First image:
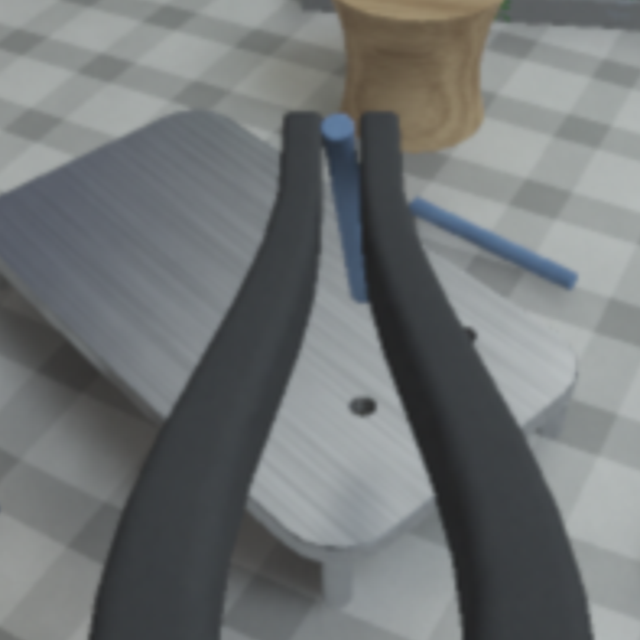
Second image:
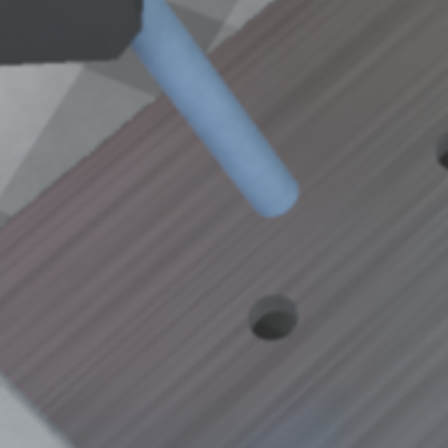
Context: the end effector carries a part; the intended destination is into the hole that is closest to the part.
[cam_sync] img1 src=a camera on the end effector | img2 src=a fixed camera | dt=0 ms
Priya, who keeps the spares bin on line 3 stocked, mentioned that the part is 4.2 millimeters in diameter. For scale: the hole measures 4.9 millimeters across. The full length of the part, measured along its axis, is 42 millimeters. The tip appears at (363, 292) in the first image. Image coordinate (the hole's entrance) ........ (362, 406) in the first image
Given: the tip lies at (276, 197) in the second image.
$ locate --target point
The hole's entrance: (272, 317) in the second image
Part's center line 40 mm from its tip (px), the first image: (338, 136)
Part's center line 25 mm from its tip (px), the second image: (151, 28)
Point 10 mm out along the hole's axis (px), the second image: (262, 270)
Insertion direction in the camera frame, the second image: [0.04, 0.52, 0.85]
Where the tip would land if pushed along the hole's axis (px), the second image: (300, 314)
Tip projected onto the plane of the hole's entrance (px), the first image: (361, 395)
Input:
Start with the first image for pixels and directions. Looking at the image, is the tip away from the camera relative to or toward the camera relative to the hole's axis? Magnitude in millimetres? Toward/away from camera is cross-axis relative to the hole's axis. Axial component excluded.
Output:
Away, 3 mm
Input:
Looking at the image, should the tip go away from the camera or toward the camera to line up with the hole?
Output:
Toward
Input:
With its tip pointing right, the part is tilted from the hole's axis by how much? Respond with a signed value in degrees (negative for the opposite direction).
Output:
5
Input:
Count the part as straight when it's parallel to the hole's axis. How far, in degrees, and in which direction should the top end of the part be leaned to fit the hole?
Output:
5° to the right
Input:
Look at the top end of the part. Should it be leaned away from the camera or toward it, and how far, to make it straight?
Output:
Away from the camera, 17 degrees
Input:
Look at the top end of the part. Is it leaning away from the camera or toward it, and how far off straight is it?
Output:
Toward the camera, 17 degrees
